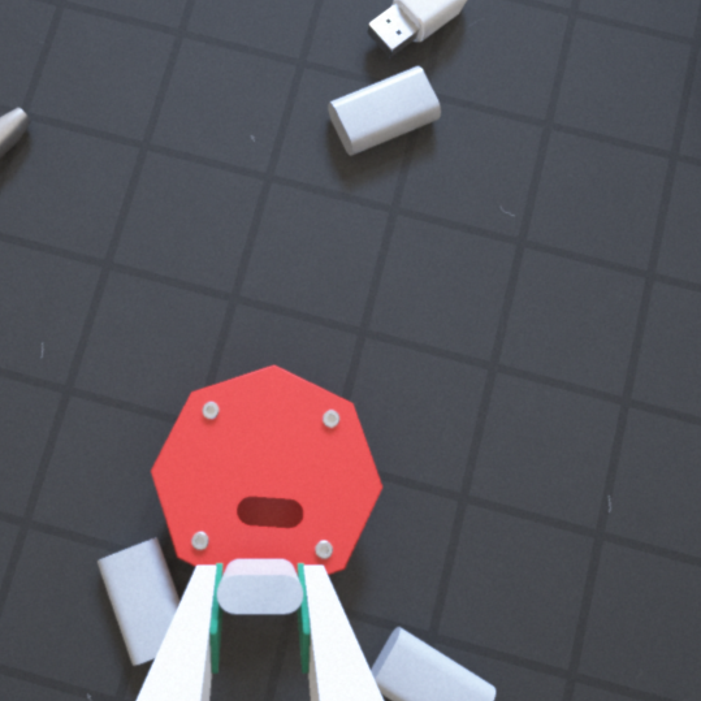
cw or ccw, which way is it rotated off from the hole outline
ccw
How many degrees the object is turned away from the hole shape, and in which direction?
4° counterclockwise
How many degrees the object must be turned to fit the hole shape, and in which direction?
4° clockwise
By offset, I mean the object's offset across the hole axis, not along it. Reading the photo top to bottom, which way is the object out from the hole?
Toward the bottom
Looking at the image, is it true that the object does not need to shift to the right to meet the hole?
No
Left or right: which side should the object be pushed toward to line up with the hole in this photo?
right
